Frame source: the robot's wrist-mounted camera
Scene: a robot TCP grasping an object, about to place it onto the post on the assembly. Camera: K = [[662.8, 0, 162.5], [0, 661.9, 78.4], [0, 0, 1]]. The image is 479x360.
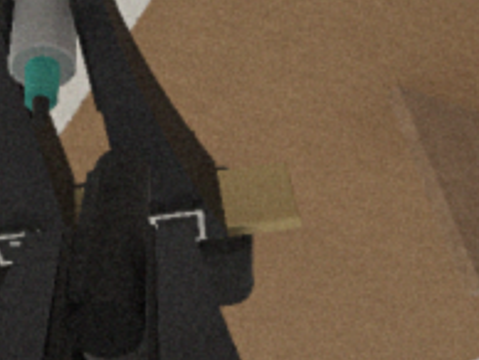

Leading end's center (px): (122, 171)
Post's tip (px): (39, 124)
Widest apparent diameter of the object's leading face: 57 px
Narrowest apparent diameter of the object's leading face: 47 px
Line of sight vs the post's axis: 50 degrees
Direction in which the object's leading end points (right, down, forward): [0.00, -0.44, 0.90]
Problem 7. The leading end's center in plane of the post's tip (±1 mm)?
No
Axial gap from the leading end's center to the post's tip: 6 mm
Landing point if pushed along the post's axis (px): (121, 148)
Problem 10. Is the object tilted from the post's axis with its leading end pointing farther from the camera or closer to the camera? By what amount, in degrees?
Farther, 20 degrees
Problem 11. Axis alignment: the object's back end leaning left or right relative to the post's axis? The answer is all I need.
Left
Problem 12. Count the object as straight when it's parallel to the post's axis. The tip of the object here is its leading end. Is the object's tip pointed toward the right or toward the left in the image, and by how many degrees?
Toward the right, 7°
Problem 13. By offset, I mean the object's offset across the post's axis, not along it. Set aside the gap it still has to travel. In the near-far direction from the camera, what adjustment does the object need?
Move it nearer the camera.
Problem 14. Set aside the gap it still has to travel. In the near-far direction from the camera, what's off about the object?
It's too far from the camera.
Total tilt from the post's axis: 21 degrees
